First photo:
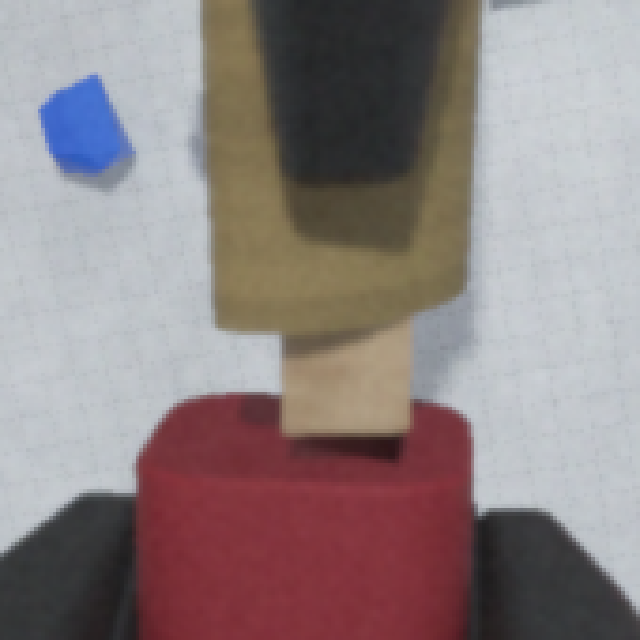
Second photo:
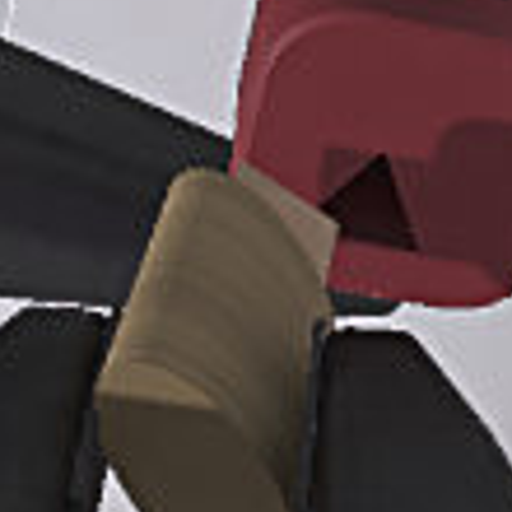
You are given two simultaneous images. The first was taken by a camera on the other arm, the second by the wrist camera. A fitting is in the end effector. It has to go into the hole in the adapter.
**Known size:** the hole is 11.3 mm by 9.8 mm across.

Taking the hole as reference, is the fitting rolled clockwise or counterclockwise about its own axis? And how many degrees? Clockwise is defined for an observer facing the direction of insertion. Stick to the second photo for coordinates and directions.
counterclockwise, 38 degrees
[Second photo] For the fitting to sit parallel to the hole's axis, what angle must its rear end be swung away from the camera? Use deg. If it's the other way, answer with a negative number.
+2
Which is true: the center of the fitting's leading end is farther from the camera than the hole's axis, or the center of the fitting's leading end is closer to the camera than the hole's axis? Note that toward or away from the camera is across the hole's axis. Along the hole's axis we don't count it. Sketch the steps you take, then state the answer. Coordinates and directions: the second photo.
The second photo: tip at (271, 212), hole at (365, 211)
The first photo: tip at (343, 419), hole at (362, 443)
Let g be the gap along the axis, d the offset away from the second photo's camera, and s the offset to the right in the second photo
s ≈ -7.9 mm
In the second photo it looks 0.1 mm out along the axis: 0.59 g + 0.81 d + 0.03 s = 0.1
In the first photo it looks 1.9 mm out along the axis: 0.96 g + 0.04 d + 0.28 s = 1.9
Solving: g = 4.4 mm, d = -2.8 mm
Answer: closer
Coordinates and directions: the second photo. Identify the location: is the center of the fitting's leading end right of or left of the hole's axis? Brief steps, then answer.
Tip at (271, 212), hole at (365, 211)
Gap along the axis ≈ 4.4 mm
Pushed straight in, it lands at (273, 182)
Its miss has a component of 92.9 px left
Scale that way ≈ 11.75 px/mm
Offset = 92.9 / 11.75 = 7.9 mm
Answer: left
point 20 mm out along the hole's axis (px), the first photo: (368, 202)
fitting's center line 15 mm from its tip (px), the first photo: (345, 231)
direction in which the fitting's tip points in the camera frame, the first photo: [-0.02, 0.89, 0.46]
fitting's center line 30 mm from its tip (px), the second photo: (205, 450)
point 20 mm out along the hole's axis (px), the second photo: (366, 364)
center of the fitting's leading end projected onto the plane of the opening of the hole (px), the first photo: (342, 472)
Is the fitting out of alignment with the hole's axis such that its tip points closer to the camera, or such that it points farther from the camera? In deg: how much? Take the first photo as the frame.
farther, 7 degrees
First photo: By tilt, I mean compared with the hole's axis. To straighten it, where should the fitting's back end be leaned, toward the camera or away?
It should be leaned away from the camera.
